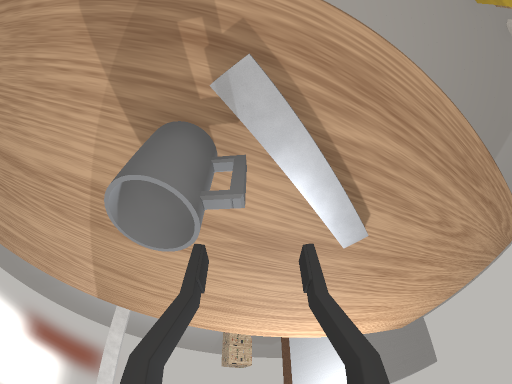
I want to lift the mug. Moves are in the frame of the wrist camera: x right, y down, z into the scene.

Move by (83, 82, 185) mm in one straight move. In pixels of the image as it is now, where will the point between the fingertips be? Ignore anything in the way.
(311, 270)

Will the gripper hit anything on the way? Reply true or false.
false

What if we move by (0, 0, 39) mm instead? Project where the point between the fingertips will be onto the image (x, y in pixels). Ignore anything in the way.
(254, 238)

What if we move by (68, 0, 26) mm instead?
(350, 239)

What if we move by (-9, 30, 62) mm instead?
(243, 266)

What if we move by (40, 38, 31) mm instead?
(308, 288)
